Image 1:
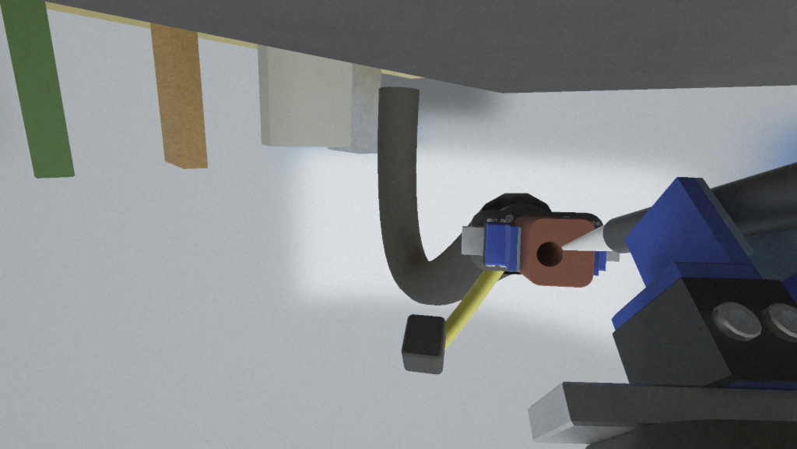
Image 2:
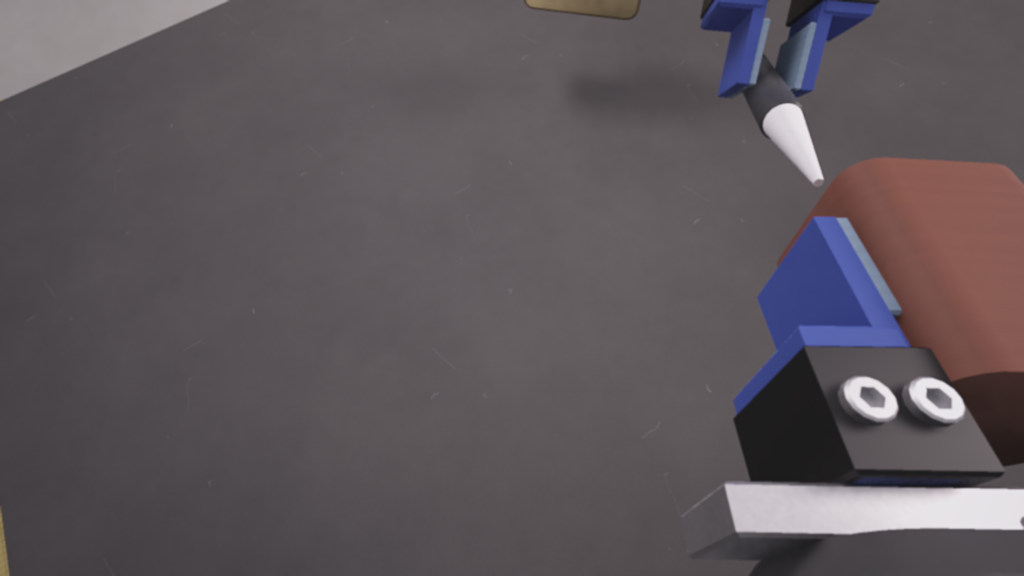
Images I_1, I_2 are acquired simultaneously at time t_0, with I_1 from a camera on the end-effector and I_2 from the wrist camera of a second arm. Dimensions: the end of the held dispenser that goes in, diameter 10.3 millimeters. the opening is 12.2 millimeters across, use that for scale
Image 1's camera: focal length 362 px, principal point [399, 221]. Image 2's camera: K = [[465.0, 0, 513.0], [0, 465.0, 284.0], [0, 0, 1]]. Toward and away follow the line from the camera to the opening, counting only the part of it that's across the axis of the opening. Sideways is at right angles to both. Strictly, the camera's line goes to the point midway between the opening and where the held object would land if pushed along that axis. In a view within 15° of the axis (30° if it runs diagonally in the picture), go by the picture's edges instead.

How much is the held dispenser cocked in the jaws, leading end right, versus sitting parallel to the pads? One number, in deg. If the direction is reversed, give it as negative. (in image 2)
-1
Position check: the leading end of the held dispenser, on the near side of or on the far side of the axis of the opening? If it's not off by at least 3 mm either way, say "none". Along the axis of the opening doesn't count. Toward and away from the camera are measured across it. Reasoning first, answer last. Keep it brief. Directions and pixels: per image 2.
Image 2: leading end at [818, 182], opening at [854, 220]
Image 1: leading end at [564, 247], opening at [549, 254]
Let g be the gap along the axis, d the offset away from image 2's camera, and s the offset to the right in image 2
s ≈ -2.7 mm
In image 2 it looks 11.2 mm out along the axis: 0.78 g - 0.63 d - 0.01 s = 11.2
In image 1 it looks -5.0 mm across the axis (down is positive): -0.93 d + 0.38 s = -5.0
Solving: g = 17.8 mm, d = 4.3 mm
So: far side
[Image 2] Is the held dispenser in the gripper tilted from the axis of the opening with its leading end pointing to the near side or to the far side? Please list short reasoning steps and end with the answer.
Leading end at [818, 182]
50 mm back along its center line: [774, 108]
If it were straight, that would be at [766, 73]
The difference has a component of 31.4 px to the far side
At about 2.65 px/mm, that's 31.4 / 2.65 = 11.8 mm
Its back end leans asin(11.8 / 50) = 14° that way, so its leading end points to the near side
So: near side
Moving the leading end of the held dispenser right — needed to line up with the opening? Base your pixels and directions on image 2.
yes
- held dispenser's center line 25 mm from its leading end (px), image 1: [596, 240]
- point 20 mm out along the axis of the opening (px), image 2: [822, 158]
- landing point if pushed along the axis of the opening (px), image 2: [844, 237]
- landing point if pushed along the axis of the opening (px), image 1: [552, 244]
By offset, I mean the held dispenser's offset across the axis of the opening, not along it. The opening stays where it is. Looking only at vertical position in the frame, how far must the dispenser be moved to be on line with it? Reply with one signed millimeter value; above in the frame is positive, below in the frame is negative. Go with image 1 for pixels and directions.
-5.0 mm
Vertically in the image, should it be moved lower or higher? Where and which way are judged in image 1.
Lower
